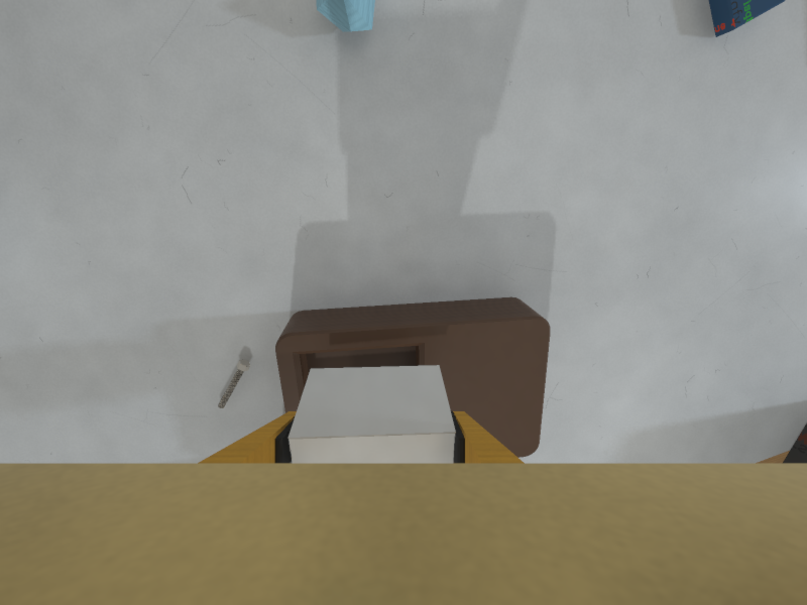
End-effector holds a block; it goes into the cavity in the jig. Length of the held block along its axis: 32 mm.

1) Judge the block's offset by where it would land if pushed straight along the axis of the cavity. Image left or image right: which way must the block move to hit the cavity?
Image left
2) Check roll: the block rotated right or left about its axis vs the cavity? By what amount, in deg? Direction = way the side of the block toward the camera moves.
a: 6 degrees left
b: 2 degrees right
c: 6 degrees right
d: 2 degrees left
b
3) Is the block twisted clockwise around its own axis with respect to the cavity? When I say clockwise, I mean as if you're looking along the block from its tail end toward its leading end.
Yes
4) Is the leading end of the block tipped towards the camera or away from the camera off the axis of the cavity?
Towards
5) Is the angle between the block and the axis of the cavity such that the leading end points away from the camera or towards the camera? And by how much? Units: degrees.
Towards, 5 degrees
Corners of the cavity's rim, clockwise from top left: (298, 356), (419, 347), (420, 404), (306, 413)
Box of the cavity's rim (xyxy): [298, 347, 420, 413]
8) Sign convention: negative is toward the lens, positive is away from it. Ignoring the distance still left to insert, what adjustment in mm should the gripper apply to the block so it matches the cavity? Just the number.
5
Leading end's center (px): (376, 393)
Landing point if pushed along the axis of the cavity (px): (375, 370)
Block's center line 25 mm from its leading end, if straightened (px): (377, 442)
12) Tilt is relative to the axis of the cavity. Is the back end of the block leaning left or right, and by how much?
Left, 2°
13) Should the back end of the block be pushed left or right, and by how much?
Right, 2°
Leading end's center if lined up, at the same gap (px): (361, 406)
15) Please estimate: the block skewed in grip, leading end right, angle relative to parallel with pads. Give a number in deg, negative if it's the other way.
-3
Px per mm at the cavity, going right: 2.5
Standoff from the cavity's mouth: 17 mm
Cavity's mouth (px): (362, 381)
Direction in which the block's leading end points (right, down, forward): [-0.05, -0.40, 0.92]
